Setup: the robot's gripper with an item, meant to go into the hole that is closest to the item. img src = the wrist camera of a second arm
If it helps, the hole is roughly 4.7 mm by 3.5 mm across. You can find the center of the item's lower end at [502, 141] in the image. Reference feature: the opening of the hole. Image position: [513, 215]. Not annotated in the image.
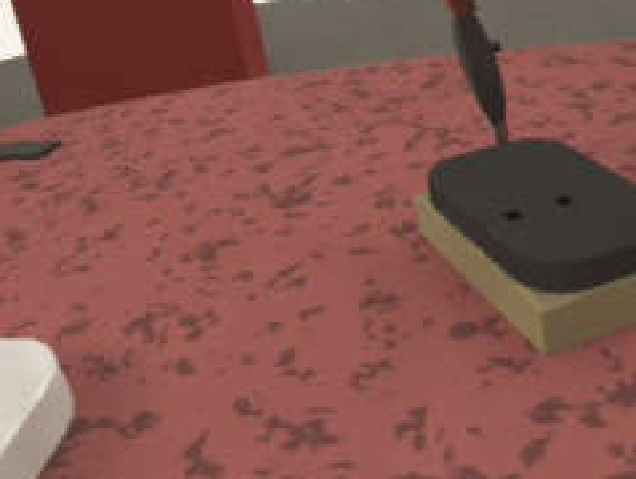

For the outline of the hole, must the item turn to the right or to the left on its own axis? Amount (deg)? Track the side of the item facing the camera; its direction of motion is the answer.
Can't tell exactly from this view: somewhere between 3° right and 64° right. I'd look again from closer, or from another side.

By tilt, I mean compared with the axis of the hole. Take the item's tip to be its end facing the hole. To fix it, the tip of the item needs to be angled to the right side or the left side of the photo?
It needs to be angled to the left side.

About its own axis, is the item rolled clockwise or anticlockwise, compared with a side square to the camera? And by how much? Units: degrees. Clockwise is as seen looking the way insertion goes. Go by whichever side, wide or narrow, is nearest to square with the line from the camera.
Unclear from this view: somewhere between 23° clockwise and 38° anticlockwise. I'd look again from closer, or from another side.

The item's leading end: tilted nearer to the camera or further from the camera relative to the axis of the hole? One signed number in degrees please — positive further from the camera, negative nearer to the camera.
8

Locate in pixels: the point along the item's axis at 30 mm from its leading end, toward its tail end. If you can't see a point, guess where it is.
[464, 15]

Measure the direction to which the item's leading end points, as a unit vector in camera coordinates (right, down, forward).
[0.31, 0.70, 0.65]

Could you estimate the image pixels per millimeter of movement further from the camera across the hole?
2.0

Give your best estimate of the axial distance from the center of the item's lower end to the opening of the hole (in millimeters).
17.6 mm

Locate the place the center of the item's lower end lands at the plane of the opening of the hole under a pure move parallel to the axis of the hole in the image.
[509, 214]
